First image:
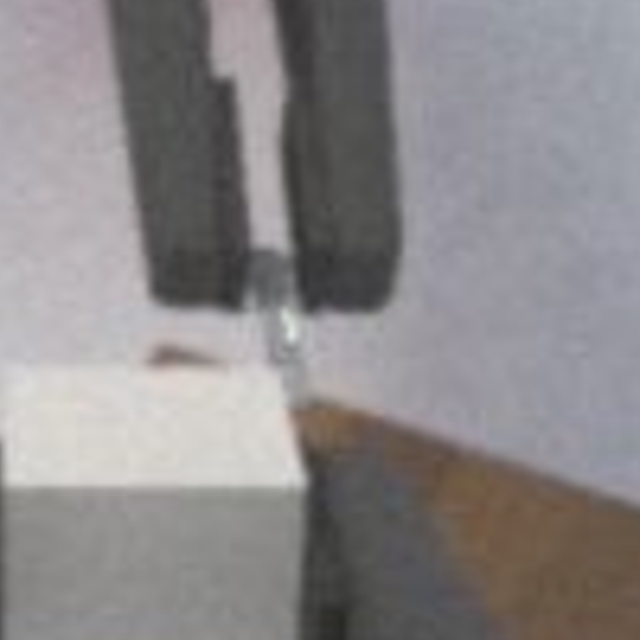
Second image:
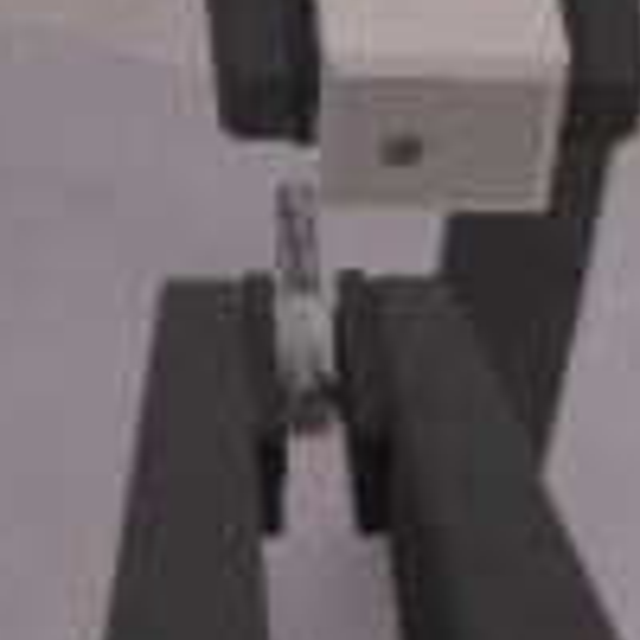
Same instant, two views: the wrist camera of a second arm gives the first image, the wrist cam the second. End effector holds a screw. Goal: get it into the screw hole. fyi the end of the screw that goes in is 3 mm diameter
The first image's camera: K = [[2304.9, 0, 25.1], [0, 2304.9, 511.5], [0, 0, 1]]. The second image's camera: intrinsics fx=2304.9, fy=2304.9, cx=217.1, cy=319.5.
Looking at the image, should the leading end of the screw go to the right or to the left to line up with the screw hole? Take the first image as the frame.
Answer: left
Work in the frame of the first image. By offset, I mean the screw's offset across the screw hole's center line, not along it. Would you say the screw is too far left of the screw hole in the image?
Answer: No
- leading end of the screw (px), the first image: [293, 388]
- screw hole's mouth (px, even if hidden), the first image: [177, 477]
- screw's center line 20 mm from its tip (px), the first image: [270, 289]
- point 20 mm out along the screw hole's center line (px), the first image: [163, 370]
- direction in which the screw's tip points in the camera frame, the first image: [0.00, 0.46, -0.89]
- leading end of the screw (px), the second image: [294, 194]
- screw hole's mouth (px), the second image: [402, 157]
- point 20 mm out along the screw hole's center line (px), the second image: [421, 330]
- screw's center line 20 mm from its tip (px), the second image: [304, 376]
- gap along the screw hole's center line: 0.9 cm
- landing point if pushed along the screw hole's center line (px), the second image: [290, 123]
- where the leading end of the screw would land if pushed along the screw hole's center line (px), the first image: [306, 435]
